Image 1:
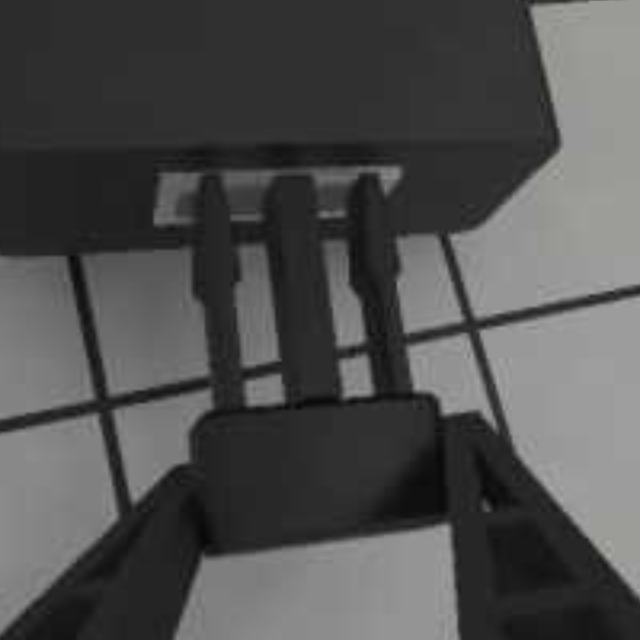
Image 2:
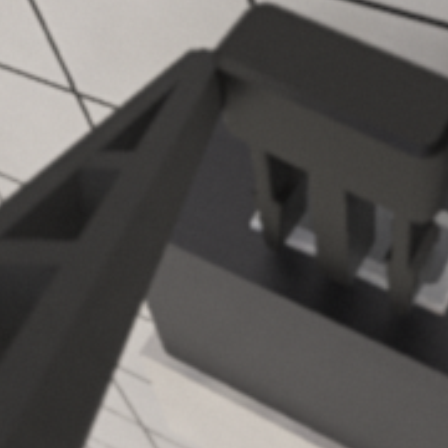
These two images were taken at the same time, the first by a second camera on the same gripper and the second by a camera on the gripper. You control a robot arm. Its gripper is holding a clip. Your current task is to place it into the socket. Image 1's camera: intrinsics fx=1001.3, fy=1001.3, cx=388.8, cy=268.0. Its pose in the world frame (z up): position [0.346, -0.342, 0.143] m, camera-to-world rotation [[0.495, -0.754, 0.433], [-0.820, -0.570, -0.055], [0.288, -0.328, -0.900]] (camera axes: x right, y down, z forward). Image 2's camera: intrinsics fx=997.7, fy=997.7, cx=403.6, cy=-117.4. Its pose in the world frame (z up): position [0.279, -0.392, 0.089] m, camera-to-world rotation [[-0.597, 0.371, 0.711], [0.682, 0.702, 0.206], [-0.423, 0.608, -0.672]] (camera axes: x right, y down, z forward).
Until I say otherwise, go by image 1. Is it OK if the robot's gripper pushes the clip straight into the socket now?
Not yet. Shift the clip 1 mm left and 6 mm farther from the camera. Then push it straight in.

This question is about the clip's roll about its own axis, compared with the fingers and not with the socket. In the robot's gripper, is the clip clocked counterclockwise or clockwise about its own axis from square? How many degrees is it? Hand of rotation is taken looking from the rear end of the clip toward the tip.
clockwise, 26 degrees

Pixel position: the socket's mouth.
[277, 201]

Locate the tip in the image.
[286, 186]

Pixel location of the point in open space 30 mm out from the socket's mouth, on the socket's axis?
[310, 431]

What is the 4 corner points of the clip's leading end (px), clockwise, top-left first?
[201, 173], [380, 173], [361, 197], [191, 199]

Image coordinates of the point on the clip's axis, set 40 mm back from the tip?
[328, 514]

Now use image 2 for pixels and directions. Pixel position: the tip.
[347, 257]

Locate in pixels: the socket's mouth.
[365, 223]

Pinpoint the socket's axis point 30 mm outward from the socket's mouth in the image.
[360, 98]

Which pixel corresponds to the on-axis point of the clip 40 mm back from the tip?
[339, 85]

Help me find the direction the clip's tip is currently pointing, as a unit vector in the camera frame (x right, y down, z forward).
[-0.02, 0.73, 0.68]

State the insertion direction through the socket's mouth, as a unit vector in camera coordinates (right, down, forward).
[0.00, 0.74, 0.67]

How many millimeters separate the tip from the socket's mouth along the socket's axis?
0 mm

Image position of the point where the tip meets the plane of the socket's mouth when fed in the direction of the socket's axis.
[347, 258]

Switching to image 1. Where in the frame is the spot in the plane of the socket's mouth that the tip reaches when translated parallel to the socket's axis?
[285, 183]

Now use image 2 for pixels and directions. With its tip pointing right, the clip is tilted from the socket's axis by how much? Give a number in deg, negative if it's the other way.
-1
